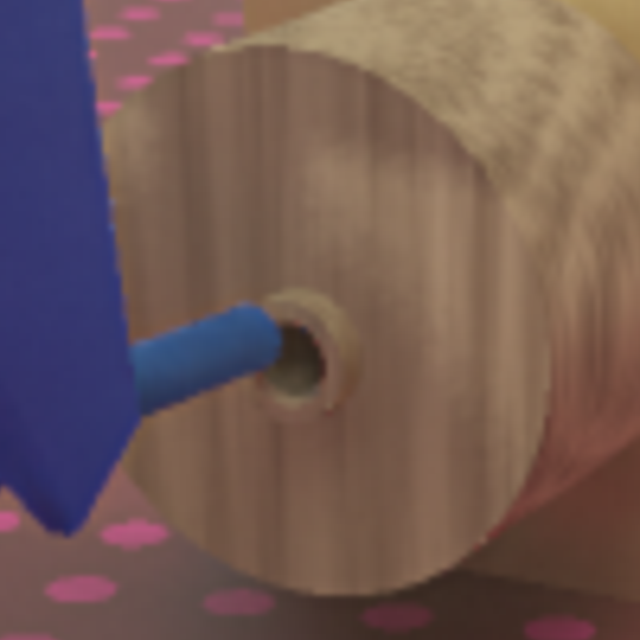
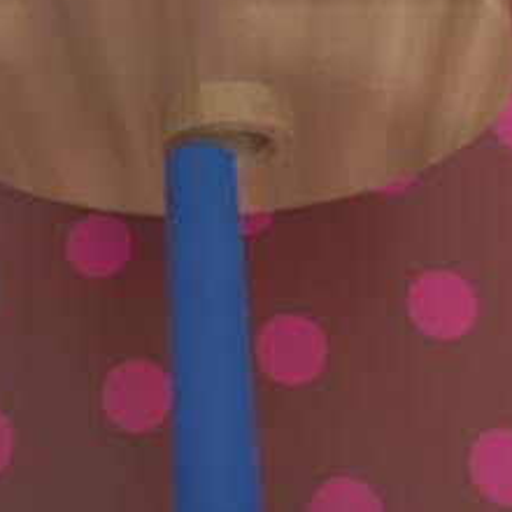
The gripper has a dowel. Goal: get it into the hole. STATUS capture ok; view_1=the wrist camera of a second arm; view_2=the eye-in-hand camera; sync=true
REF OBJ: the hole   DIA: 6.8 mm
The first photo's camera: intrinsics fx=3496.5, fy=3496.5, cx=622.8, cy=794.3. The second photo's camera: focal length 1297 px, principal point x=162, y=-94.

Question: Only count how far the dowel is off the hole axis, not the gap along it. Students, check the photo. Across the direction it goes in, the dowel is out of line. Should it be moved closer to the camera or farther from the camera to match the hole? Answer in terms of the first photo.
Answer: Closer
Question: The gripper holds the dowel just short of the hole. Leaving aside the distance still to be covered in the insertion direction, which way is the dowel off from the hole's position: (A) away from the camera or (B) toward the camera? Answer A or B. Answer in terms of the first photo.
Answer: A
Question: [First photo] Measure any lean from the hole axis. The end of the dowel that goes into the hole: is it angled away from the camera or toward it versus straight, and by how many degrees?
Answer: Away from the camera, 2°
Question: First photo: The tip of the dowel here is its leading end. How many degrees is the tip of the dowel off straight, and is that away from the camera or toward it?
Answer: 2°, away from the camera
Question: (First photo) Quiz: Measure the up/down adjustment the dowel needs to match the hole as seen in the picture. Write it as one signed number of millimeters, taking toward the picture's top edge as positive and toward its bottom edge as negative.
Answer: -3 mm
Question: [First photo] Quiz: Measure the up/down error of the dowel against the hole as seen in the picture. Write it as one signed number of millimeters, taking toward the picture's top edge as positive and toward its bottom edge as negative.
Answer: +3 mm
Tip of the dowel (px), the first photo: x=252, y=337
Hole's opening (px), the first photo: x=286, y=362
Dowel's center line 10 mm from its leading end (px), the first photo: x=195, y=359
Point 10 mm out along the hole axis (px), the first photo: x=229, y=392
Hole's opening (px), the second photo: x=229, y=150
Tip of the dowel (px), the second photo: x=199, y=157
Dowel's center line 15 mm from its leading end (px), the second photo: x=207, y=332
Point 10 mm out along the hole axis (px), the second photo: x=235, y=263
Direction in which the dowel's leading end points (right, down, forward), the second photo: [-0.03, -0.78, 0.63]
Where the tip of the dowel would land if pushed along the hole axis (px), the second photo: x=198, y=140
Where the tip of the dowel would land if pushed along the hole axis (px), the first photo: x=261, y=332
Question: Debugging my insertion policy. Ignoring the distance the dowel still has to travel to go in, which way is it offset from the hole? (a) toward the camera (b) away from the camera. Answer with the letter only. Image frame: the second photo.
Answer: a
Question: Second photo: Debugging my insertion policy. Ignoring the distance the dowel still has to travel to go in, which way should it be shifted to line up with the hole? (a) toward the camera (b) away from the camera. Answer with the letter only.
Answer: b
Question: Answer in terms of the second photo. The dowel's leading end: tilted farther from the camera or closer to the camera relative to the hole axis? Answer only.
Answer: Farther
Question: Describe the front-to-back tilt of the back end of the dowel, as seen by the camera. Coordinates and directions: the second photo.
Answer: Leaning toward the camera
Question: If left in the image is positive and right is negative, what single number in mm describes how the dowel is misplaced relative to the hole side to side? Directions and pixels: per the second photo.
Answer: +3 mm
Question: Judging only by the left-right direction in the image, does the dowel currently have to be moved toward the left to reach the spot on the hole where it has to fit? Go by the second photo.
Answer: No
